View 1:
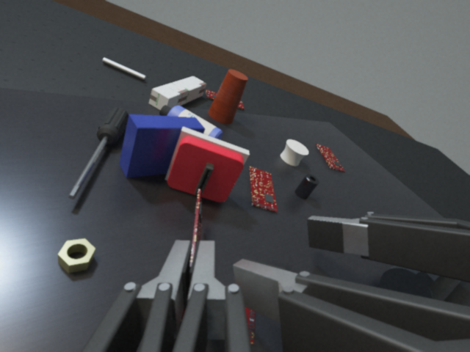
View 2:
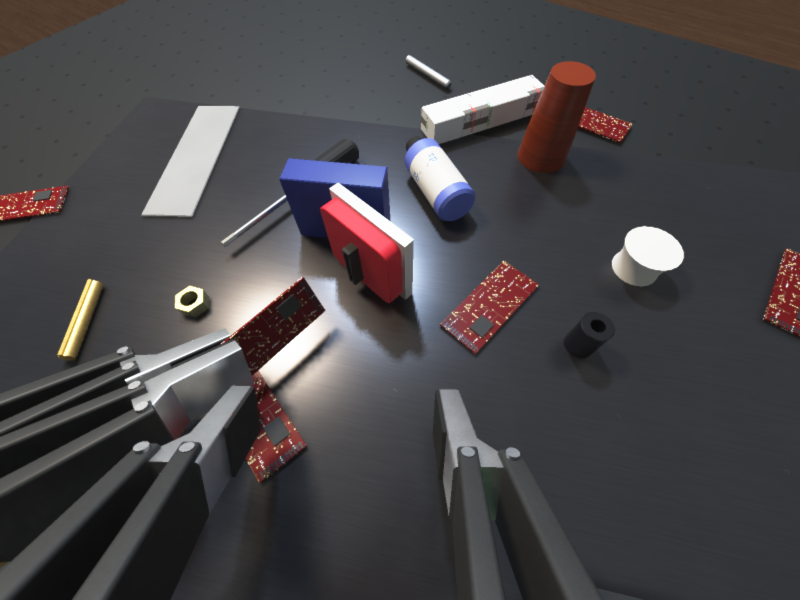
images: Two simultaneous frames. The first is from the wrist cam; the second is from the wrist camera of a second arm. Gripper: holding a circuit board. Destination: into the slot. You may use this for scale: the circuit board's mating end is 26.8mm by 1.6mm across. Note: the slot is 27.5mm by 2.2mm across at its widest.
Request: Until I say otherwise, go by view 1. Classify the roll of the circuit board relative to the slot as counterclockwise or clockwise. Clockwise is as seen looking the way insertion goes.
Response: counterclockwise
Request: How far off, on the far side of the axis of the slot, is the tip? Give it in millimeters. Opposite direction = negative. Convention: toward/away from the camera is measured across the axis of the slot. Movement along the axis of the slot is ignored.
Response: -1.0
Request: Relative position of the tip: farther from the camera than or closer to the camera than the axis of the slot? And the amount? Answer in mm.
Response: 1.0 mm closer
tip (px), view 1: [200, 202]
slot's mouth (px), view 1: [203, 182]
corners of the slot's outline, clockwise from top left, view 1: [207, 169], [210, 170], [199, 194], [197, 194]
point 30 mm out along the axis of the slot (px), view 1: [199, 208]
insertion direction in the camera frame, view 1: [0.01, -0.60, 0.80]
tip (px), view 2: [314, 294]
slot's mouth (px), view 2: [348, 268]
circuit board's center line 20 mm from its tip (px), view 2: [286, 318]
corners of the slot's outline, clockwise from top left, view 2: [343, 253], [346, 255], [353, 282], [350, 280]
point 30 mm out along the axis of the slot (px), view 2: [308, 301]
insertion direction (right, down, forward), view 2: [0.70, -0.63, 0.33]
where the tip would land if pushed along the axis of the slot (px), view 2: [348, 267]
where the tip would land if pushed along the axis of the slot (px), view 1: [203, 181]
